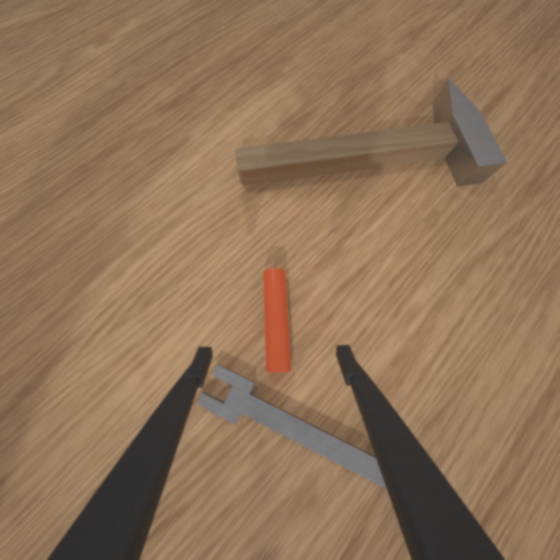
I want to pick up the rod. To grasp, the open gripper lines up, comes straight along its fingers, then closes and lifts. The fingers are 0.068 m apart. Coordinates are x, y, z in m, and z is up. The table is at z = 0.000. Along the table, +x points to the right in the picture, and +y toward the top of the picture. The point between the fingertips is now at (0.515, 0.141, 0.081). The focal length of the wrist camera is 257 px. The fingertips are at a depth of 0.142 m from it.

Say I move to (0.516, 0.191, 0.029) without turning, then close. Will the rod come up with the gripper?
No.

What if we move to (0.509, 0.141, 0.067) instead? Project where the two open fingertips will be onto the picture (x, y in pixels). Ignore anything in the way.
(208, 352) and (321, 350)

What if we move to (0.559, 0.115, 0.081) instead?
(293, 403) and (421, 401)
